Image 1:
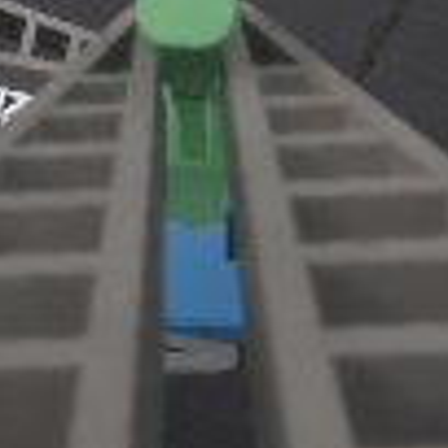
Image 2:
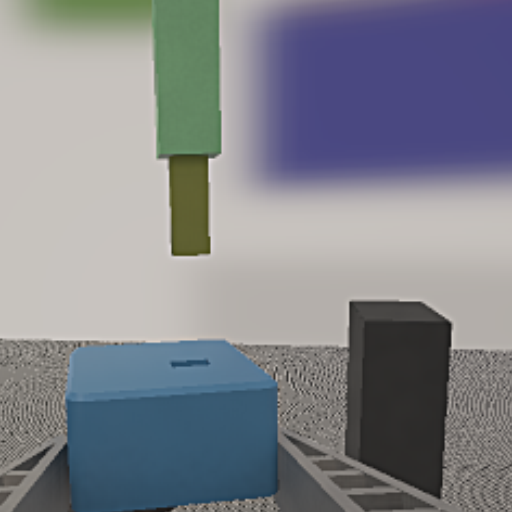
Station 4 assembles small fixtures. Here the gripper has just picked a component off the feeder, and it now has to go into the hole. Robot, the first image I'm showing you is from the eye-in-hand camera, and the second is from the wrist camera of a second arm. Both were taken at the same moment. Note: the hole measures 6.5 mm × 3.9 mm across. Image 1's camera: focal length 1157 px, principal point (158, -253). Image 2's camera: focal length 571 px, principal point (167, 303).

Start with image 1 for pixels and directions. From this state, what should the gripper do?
Turn the component 4° anticlockwise, as seen from its back end. Shift the component 5 mm to the right and 1 mm toward the bottom of the picture. Then slide it straight in.
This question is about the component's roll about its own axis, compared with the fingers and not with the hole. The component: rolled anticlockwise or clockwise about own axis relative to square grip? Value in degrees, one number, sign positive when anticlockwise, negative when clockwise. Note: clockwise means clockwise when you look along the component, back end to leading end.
-7
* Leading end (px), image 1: (199, 205)
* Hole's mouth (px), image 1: (240, 236)
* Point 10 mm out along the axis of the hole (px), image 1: (241, 222)
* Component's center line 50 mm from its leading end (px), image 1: (194, 95)
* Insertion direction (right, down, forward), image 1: [0.04, 0.53, 0.84]
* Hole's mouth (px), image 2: (190, 363)
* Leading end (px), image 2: (190, 255)
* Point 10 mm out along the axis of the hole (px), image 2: (188, 304)
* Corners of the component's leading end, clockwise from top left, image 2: (171, 255), (207, 254), (210, 255), (172, 256)
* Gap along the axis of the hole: 18 mm
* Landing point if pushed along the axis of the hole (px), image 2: (193, 371)
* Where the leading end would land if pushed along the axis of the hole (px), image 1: (200, 231)
